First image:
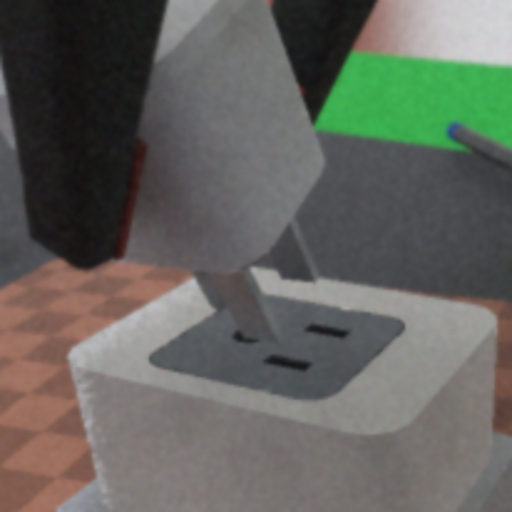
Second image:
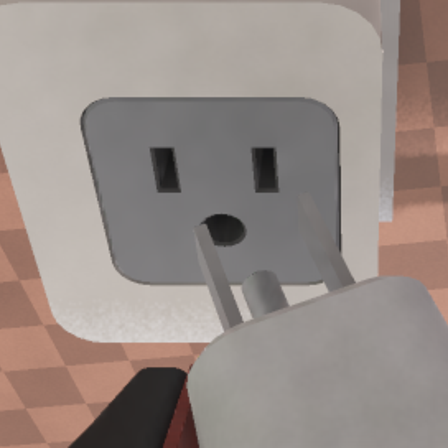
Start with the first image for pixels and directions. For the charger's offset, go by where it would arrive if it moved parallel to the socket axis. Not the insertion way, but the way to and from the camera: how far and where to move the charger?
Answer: 4.2 mm farther from the camera
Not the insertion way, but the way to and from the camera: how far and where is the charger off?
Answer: 4.2 mm too close to the camera
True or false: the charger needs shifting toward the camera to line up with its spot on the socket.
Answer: False
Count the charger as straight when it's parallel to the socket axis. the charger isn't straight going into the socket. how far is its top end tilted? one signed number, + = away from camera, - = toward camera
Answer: -17°
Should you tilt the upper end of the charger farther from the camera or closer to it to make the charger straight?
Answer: farther
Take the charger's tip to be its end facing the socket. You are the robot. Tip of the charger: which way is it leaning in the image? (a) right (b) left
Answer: a
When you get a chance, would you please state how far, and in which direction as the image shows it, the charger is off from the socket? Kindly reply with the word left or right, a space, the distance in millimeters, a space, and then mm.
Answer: left 3.5 mm
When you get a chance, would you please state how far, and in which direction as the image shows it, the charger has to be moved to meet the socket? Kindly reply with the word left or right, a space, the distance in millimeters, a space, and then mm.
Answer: right 3.5 mm
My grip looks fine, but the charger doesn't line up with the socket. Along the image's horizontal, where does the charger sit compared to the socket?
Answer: To the left of it.
